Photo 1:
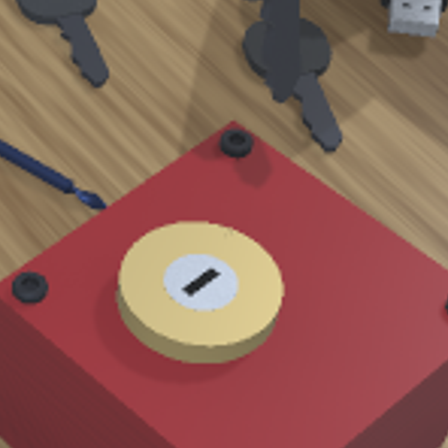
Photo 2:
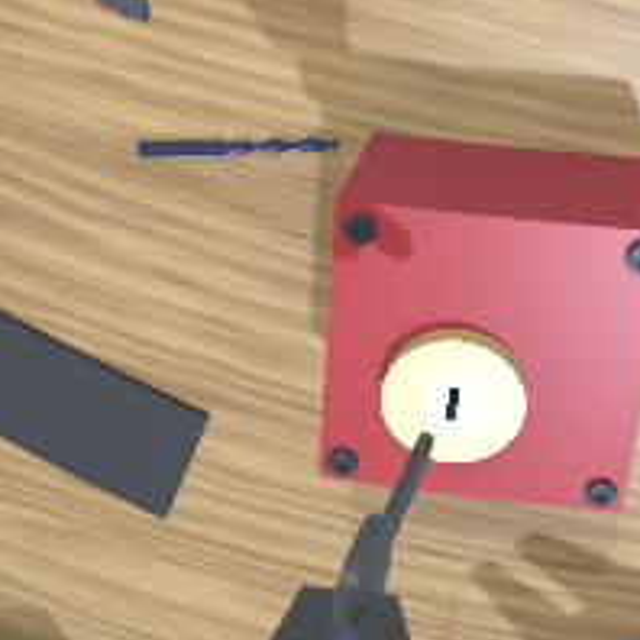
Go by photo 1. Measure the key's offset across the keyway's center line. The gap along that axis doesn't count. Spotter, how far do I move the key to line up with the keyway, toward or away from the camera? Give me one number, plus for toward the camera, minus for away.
+13 mm
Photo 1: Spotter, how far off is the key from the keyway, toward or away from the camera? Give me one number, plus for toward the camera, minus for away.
-13 mm
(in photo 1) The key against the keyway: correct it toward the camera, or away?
toward the camera
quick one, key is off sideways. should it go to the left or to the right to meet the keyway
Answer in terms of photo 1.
to the left
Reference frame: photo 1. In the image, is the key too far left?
No
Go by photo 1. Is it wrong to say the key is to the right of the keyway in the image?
No
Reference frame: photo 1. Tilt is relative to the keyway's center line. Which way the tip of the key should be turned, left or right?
It should be turned to the left.
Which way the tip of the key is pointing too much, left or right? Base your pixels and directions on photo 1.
It points too much to the right.
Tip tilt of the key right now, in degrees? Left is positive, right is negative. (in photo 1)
-11.2°
